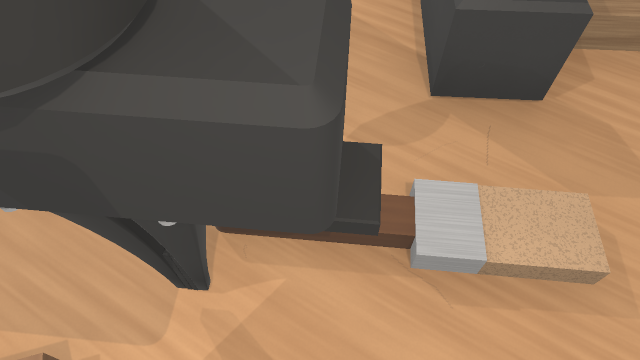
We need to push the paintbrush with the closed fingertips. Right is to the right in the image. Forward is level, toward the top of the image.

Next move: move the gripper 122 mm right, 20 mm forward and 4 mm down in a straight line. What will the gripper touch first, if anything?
The paintbrush
